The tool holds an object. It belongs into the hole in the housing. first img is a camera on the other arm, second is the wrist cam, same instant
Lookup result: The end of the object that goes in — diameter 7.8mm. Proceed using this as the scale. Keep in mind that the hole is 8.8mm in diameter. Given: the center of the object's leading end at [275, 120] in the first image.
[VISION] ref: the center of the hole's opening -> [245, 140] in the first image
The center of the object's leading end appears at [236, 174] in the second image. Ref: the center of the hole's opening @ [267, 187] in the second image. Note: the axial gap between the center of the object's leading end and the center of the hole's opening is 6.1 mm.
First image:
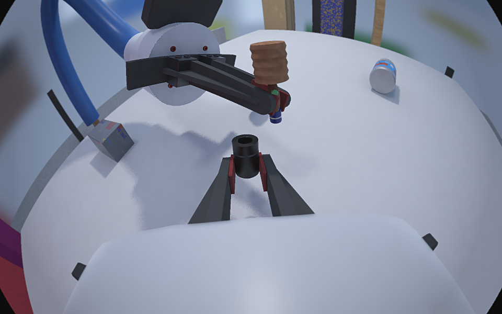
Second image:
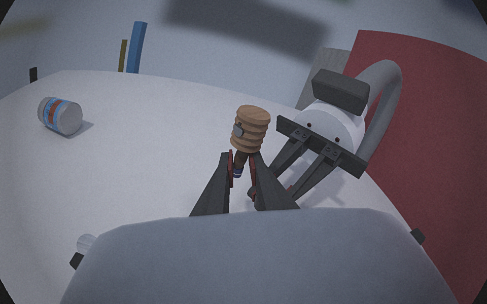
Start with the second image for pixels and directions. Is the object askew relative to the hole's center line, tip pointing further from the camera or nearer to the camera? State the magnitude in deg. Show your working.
Tip at [236, 174]
30 mm back along its center line: [246, 140]
If it were straight, that would be at [237, 139]
The difference has a component of 1.3 px further from the camera
At about 0.96 px/mm, that's 1.3 / 0.96 = 1.4 mm
Its tail end leans asin(1.4 / 30) = 3° that way, so its tip points nearer to the camera
Answer: 3° nearer
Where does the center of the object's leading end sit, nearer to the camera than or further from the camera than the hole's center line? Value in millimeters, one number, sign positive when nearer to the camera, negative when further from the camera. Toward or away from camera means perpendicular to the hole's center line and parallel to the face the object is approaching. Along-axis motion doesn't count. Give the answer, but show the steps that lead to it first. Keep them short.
The second image: tip at [236, 174], hole at [267, 187]
The first image: tip at [275, 120], hole at [245, 140]
Let g be the gap along the axis, d the offset away from the second image's camera, and s the offset to the right in the second image
s ≈ -23.8 mm
In the second image it looks 3.9 mm out along the axis: 0.65 g + 0.76 d + 0.11 s = 3.9
In the first image it looks 11.1 mm out along the axis: 0.88 g - 0.36 d - 0.29 s = 11.1
Solving: g = 6.1 mm, d = 3.3 mm
Answer: -3.3
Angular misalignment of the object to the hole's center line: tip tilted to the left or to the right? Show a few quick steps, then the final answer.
Tip at [236, 174]
30 mm back along its center line: [246, 140]
If it were straight, that would be at [237, 139]
The difference has a component of 8.9 px to the right
At about 1.65 px/mm, that's 8.9 / 1.65 = 5.4 mm
Its tail end leans asin(5.4 / 30) = 10° that way, so its tip points to the left
Answer: left
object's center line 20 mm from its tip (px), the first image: [273, 92]
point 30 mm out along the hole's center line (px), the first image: [241, 89]
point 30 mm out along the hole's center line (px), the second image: [275, 156]
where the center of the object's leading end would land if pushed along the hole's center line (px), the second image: [235, 180]
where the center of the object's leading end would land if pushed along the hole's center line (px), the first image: [275, 129]
